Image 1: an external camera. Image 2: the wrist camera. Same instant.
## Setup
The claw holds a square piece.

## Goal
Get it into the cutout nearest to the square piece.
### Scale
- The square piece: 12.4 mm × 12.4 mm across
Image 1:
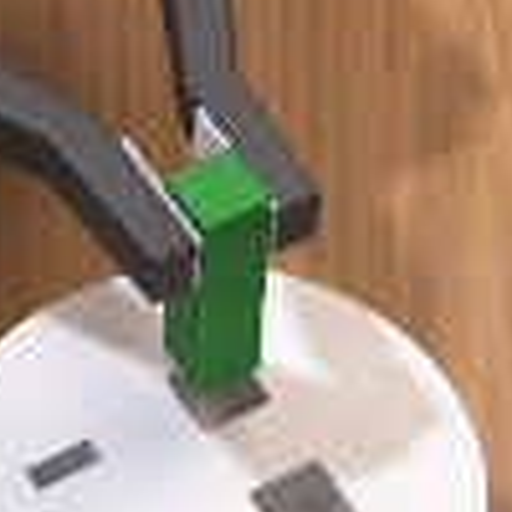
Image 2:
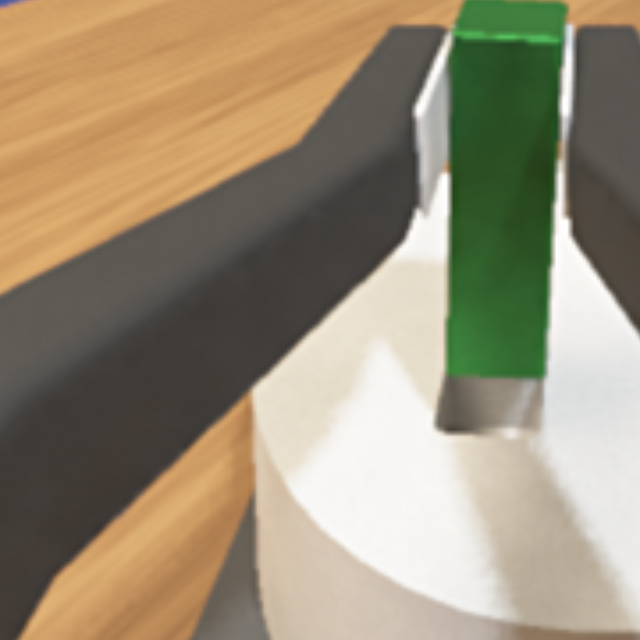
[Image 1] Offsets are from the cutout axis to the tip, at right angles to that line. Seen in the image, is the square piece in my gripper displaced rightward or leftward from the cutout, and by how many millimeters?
Leftward, 1.2 mm
